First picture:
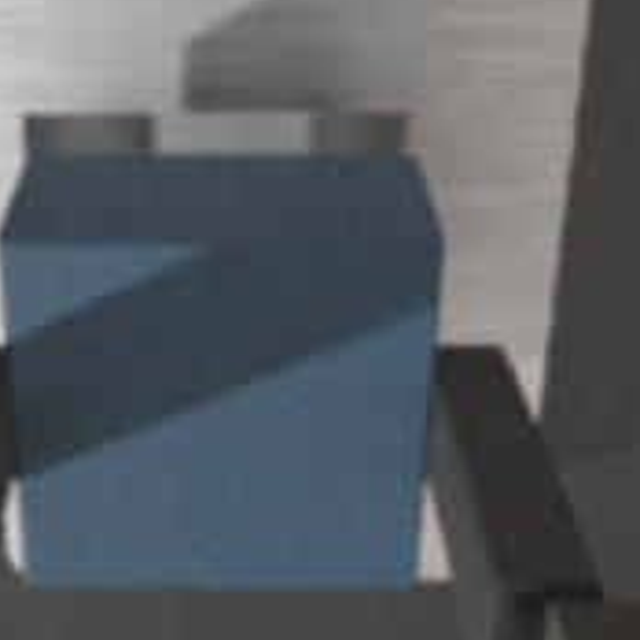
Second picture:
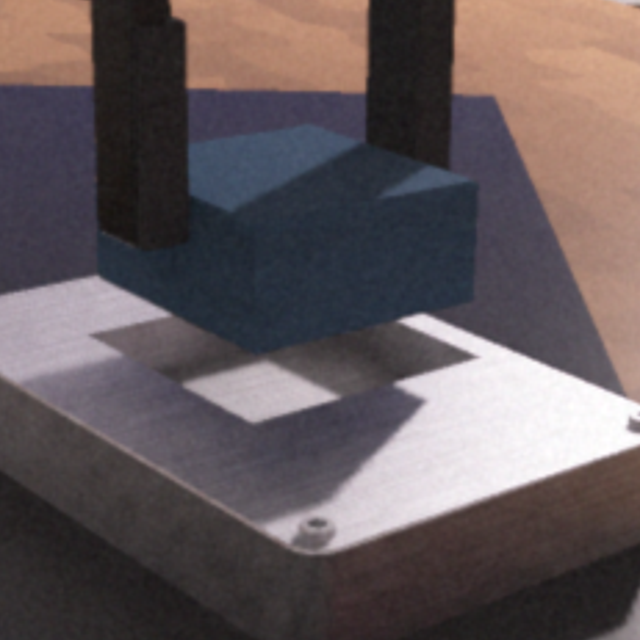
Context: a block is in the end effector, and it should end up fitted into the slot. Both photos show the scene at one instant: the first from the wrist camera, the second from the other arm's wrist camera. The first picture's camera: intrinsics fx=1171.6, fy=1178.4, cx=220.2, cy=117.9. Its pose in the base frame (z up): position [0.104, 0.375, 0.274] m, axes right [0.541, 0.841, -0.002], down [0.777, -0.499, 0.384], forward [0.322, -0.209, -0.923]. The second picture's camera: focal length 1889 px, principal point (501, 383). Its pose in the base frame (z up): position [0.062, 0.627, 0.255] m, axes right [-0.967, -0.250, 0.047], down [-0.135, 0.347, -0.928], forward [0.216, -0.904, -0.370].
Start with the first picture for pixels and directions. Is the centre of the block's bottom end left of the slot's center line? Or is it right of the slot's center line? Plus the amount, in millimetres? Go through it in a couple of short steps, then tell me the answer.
Leading end at (221, 318), slot at (215, 283)
Gap along the axis ≈ 10.8 mm
Pushed straight in, it lands at (221, 275)
Its miss has a component of 6.3 px right
Scale that way ≈ 7.29 px/mm
Offset = 6.3 / 7.29 = 0.9 mm
Final answer: right, 0.9 mm
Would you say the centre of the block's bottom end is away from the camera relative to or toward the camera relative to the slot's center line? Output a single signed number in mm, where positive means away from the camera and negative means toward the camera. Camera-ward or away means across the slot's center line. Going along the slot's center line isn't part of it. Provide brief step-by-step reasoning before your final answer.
The first picture: leading end at (221, 318), slot at (215, 283)
The second picture: leading end at (285, 291), slot at (284, 346)
Let g be the gap along the axis, d the offset away from the first picture's camera, and s the offset to the right in the first picture
s ≈ 0.9 mm
In the first picture it looks 4.5 mm out along the axis: 0.51 g + 0.86 d = 4.5
In the second picture it looks 9.6 mm out along the axis: 0.94 g + 0.29 d - 0.21 s = 9.6
Solving: g = 10.8 mm, d = -1.2 mm
Final answer: -1.2
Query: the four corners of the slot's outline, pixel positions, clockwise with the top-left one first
(20, 113), (409, 113), (388, 434), (43, 433)
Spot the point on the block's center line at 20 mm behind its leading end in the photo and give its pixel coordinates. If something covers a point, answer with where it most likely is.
(220, 415)
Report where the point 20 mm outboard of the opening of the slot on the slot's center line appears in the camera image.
(214, 368)
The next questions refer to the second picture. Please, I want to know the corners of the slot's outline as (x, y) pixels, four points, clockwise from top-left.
(87, 334), (311, 283), (483, 357), (252, 423)
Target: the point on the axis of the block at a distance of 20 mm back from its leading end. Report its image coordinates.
(286, 181)
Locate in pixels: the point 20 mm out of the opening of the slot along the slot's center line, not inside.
(285, 239)
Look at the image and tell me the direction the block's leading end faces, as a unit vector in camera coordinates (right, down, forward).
[-0.05, 0.93, 0.37]
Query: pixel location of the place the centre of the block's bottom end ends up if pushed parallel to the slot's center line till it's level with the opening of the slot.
(284, 349)
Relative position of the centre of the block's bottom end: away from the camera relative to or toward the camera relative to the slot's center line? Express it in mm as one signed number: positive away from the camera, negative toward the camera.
-1.5
